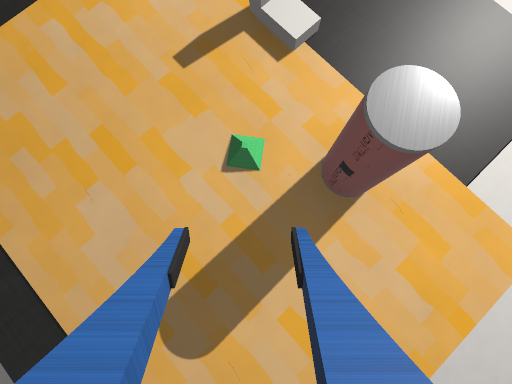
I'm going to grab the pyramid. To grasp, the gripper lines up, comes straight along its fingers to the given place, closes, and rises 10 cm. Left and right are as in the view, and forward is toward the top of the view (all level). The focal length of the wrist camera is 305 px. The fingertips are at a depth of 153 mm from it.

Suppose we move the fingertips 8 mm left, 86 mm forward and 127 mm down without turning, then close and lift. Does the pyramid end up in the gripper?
No

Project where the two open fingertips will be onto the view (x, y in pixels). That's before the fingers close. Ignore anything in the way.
(215, 154) and (267, 154)

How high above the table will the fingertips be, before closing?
13 mm
